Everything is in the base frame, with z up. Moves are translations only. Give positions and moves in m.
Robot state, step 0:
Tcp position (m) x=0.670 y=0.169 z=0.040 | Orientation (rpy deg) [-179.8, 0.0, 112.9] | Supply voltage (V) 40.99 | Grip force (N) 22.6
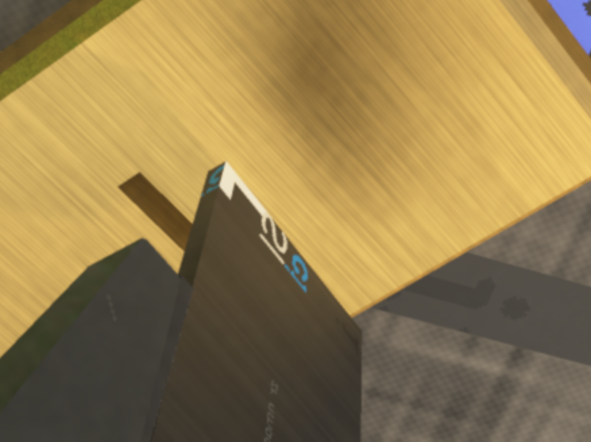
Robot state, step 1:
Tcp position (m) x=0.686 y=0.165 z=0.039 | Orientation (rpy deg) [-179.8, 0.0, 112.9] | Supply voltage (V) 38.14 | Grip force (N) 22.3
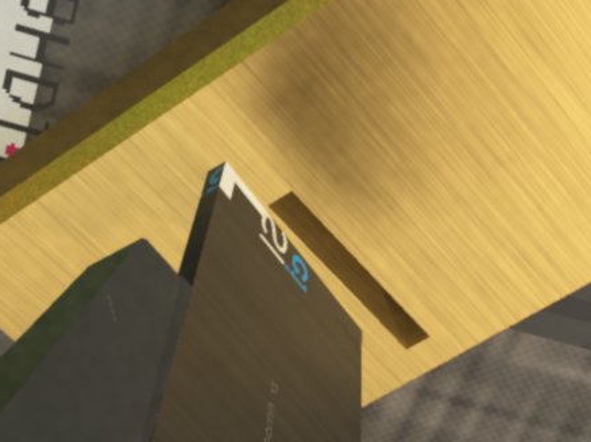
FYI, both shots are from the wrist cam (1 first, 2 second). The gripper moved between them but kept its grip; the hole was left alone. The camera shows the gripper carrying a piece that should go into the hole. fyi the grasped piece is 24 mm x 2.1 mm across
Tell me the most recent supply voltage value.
38.14 V

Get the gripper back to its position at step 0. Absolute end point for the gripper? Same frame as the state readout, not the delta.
x=0.670 y=0.169 z=0.040
